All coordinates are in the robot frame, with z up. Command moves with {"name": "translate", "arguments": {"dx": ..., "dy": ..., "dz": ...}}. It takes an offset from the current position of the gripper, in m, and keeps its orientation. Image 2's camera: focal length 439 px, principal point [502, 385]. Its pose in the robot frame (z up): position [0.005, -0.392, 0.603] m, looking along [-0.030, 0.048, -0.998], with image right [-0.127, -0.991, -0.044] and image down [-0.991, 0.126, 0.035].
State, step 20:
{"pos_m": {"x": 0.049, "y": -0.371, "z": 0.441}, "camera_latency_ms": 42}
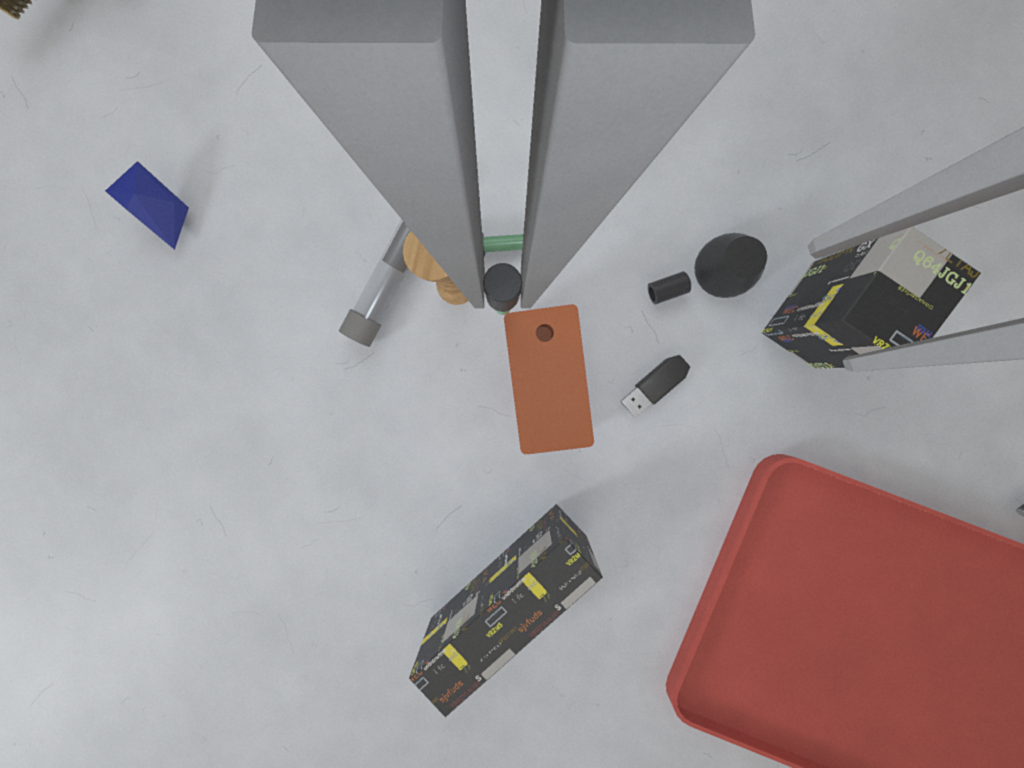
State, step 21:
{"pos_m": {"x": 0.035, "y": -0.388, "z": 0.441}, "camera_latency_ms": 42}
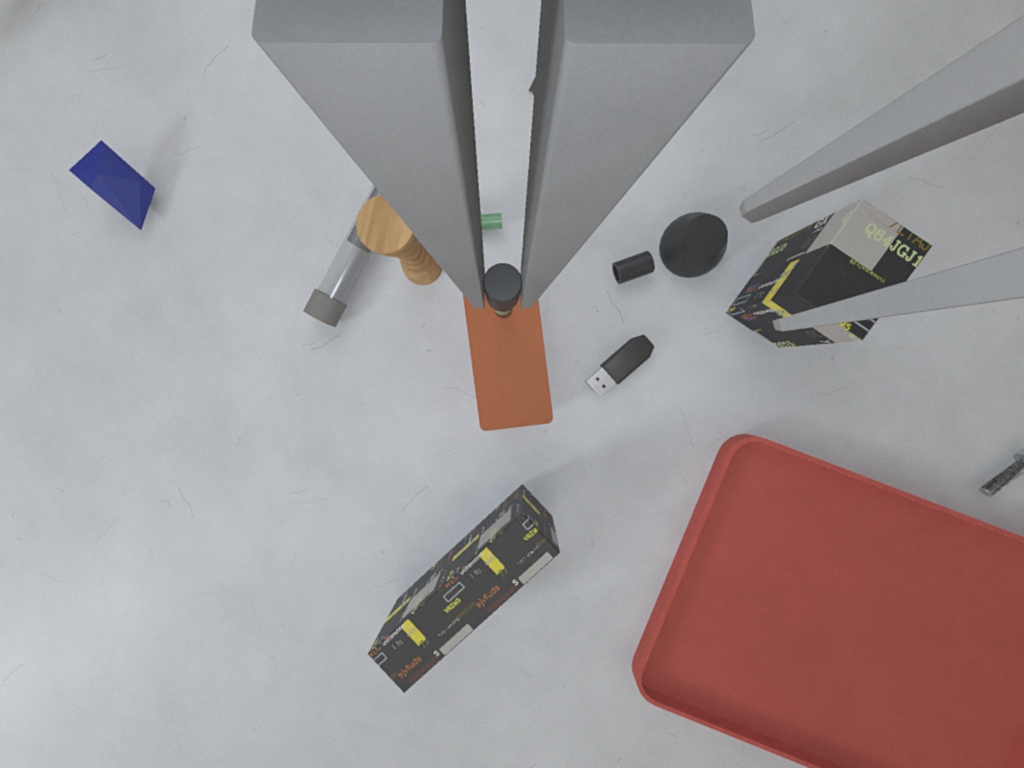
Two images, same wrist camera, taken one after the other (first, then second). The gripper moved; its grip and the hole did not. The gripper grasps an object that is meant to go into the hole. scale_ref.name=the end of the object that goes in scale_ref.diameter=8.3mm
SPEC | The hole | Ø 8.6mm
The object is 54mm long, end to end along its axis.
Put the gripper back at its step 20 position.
{"name": "translate", "arguments": {"dx": 0.014, "dy": 0.017, "dz": 0.000}}
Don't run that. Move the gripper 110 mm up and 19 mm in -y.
{"name": "translate", "arguments": {"dx": 0.000, "dy": -0.019, "dz": 0.110}}
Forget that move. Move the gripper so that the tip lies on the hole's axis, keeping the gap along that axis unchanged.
{"name": "translate", "arguments": {"dx": -0.001, "dy": 0.000, "dz": 0.000}}
